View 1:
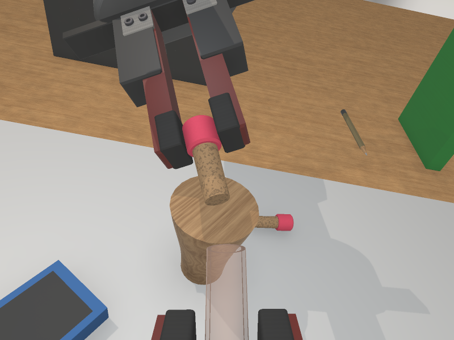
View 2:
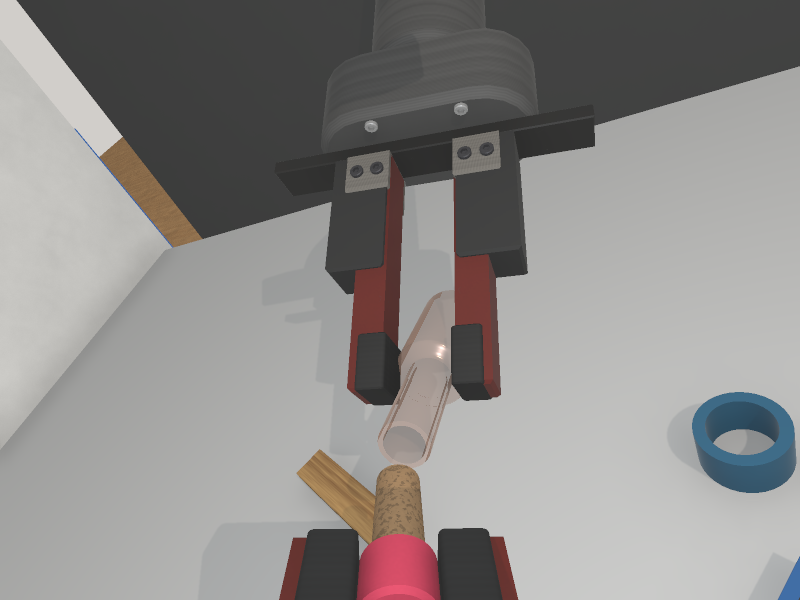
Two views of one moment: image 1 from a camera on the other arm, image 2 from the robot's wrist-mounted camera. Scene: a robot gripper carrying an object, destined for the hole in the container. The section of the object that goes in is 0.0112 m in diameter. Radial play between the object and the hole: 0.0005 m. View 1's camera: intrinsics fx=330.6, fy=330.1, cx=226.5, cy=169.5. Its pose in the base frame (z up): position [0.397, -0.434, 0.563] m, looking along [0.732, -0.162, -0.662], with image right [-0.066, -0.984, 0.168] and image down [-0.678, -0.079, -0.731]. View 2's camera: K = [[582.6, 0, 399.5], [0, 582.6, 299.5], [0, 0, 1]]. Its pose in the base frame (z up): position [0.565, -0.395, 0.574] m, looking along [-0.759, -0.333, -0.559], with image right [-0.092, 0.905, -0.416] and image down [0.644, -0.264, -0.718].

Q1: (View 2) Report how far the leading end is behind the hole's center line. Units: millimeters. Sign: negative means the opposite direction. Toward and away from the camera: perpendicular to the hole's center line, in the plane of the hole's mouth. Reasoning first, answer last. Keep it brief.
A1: View 2: leading end at (398, 482), hole at (404, 444)
View 1: leading end at (217, 199), hole at (226, 248)
Let g be the gap along the axis, d the offset away from view 2's camera, and s the offset to the right in view 2
s ≈ 1.9 mm
In view 2 it looks 8.7 mm out along the axis: 0.6 g + 0.8 d - 0.01 s = 8.7
In view 1 it looks 19.4 mm out along the axis: 0.97 g - 0.2 d - 0.11 s = 19.4
Solving: g = 19.5 mm, d = -3.7 mm
=> -3.7
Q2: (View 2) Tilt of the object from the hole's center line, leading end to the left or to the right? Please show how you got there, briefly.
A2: Leading end at (398, 482)
30 mm back along its center line: (398, 582)
If it were straight, that would be at (362, 580)
The difference has a component of 34.7 px to the right
At about 5.23 px/mm, that's 34.7 / 5.23 = 6.6 mm
Its rear end leans asin(6.6 / 30) = 13° that way, so its leading end points to the left
=> Left
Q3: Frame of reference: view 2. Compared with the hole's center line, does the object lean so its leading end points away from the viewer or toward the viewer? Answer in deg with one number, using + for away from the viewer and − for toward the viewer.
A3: 4
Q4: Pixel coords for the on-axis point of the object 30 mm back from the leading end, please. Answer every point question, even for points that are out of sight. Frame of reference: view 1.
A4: (202, 140)
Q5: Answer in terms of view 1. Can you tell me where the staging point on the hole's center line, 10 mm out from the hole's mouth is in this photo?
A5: (226, 223)
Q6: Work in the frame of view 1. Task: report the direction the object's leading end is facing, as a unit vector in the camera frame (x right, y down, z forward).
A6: [0.24, 0.85, -0.47]
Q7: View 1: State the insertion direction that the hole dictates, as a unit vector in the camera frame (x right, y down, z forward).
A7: [0.01, 0.89, -0.45]
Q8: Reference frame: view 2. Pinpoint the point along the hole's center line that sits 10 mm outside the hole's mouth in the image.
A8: (395, 467)
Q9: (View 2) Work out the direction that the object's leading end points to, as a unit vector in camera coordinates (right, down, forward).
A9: [-0.01, -0.35, 0.94]
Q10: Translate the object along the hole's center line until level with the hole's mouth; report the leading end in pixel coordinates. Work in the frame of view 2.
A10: (414, 437)
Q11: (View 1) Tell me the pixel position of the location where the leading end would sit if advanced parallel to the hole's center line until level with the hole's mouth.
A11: (217, 247)
